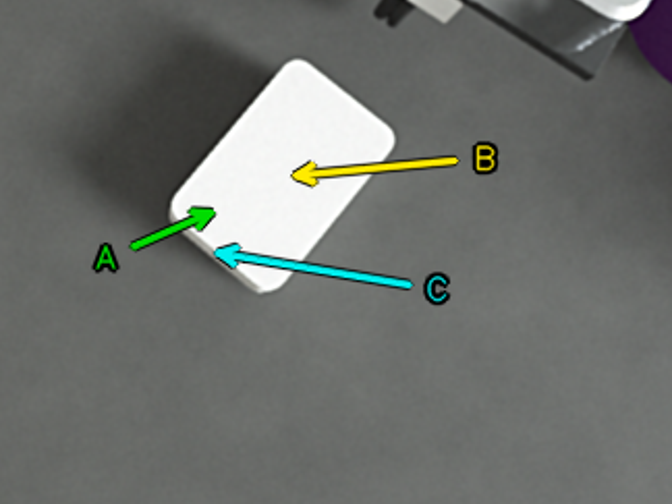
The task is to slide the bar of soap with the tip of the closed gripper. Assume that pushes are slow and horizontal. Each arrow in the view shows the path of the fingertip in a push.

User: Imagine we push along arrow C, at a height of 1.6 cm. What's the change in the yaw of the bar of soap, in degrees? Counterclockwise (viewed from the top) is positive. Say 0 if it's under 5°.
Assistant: -33

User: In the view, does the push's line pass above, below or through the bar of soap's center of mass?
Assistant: Below it

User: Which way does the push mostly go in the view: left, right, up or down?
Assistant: left

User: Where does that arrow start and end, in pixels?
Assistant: From (408, 284) to (218, 253)
